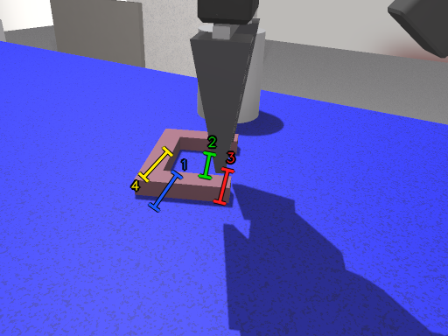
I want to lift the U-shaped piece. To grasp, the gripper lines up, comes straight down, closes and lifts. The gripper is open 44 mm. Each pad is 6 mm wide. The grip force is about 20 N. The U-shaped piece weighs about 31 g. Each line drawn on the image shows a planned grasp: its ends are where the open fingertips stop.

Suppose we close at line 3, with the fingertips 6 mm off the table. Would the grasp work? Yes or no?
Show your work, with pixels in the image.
Open fingertips: (219, 202) and (227, 170)
Way in: clear.
The fingers overlap it by 6 mm from their tips.
Width at the pads: 15 mm
Once gripped, the pads press on it head-on.
Weight: about 31 g
Center of mass: (183, 159), 51 mm horizontally from the middle of where it's gripped
The pads can hold that.
Answer: Yes
